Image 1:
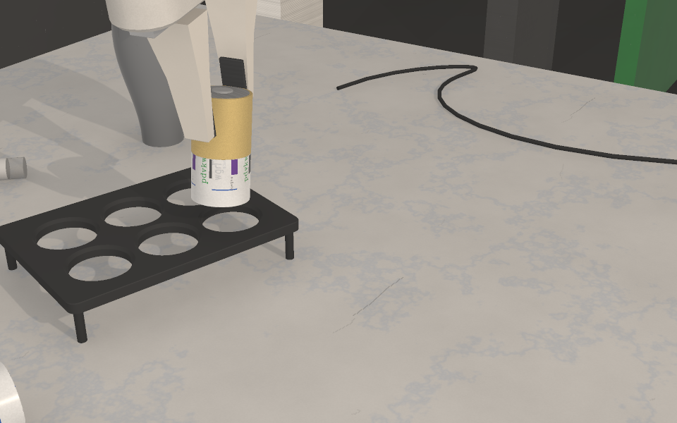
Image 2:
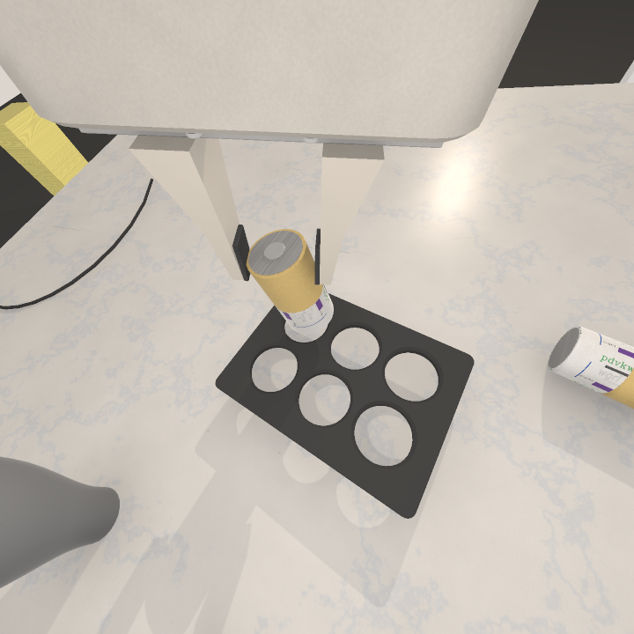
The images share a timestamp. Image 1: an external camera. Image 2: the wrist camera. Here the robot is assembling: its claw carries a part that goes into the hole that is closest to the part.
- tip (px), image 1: [220, 197]
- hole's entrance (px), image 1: [230, 216]
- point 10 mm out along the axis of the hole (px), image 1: [229, 200]
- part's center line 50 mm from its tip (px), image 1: [222, 111]
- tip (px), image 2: [310, 312]
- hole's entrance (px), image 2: [305, 320]
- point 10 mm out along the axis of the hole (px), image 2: [303, 313]
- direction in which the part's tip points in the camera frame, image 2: [0.28, 0.50, 0.82]
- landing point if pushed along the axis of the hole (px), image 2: [313, 323]
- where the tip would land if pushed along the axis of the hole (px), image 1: [221, 220]

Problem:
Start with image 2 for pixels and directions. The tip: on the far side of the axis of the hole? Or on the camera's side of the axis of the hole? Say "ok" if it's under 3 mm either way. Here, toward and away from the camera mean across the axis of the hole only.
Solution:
camera's side

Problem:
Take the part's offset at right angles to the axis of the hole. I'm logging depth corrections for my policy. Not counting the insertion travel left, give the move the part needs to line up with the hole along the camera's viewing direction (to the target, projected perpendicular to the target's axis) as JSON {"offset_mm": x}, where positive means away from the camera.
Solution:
{"offset_mm": 4.0}

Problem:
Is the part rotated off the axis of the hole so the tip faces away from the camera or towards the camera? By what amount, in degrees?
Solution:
towards, 3°

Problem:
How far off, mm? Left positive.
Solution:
-5.1 mm

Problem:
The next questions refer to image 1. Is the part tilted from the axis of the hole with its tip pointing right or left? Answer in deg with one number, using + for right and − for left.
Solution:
-4

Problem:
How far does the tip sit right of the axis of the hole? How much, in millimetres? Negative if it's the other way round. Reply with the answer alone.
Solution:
-4.9

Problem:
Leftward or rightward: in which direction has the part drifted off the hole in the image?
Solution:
Leftward
